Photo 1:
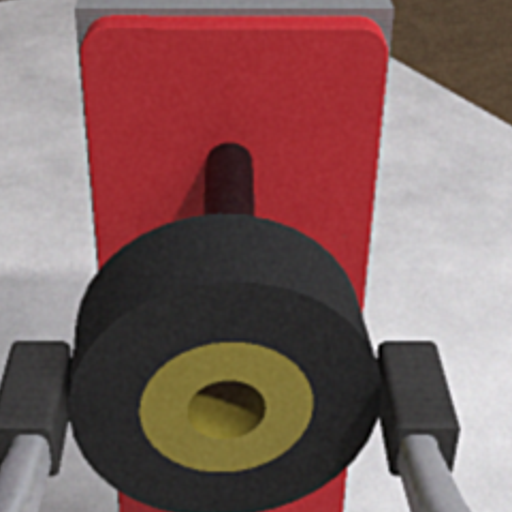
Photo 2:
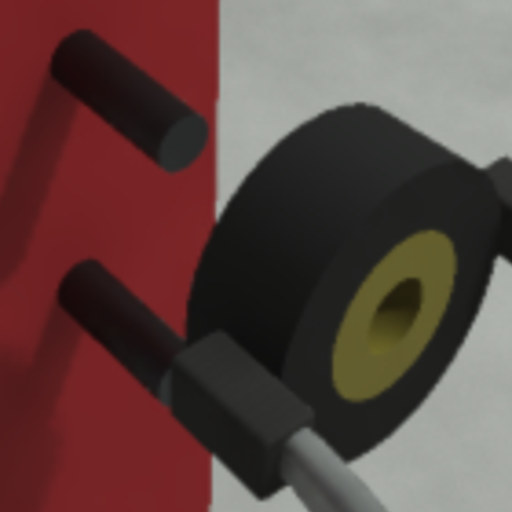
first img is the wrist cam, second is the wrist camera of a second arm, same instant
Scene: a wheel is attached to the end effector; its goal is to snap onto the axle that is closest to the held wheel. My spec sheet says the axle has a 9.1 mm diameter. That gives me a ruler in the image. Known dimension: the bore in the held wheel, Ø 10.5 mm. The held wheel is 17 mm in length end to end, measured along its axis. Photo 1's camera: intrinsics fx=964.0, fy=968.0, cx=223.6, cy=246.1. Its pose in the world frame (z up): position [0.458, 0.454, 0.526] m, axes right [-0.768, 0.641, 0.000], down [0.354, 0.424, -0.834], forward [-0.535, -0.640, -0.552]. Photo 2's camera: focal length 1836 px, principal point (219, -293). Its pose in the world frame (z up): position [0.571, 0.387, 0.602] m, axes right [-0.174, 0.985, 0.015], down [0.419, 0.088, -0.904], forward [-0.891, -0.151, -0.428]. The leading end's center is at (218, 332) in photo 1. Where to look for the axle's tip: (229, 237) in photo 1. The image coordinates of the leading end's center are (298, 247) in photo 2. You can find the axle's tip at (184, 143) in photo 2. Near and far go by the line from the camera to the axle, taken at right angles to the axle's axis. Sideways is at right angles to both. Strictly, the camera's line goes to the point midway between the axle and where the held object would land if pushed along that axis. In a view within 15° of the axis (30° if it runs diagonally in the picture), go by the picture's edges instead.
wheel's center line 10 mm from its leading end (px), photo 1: (223, 377)
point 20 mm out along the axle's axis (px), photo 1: (229, 309)
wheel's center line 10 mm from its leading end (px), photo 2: (355, 288)
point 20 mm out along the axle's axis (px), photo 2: (279, 219)
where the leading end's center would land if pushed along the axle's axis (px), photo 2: (175, 148)
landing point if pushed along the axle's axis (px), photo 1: (219, 237)
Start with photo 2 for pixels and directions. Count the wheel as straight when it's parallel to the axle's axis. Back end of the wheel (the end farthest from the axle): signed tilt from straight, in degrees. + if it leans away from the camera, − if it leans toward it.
3°
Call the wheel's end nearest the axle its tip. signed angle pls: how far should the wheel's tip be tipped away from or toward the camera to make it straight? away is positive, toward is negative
+3°
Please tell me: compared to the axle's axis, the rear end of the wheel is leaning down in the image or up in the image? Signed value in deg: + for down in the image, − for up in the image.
-3
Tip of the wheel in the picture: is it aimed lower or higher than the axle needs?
lower
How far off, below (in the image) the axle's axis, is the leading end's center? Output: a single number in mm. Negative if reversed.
1.3
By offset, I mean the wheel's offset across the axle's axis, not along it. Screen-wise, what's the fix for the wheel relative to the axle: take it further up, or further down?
Take it further up on the screen.
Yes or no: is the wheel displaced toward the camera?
Yes
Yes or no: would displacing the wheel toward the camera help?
No
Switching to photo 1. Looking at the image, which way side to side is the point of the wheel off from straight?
Left
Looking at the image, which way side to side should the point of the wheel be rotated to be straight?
Right
